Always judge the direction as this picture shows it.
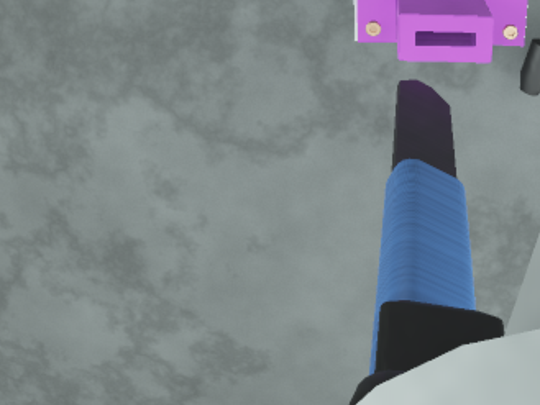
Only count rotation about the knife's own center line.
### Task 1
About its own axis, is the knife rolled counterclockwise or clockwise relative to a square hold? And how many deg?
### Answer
19° clockwise
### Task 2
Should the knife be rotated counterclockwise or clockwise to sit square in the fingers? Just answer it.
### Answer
counterclockwise
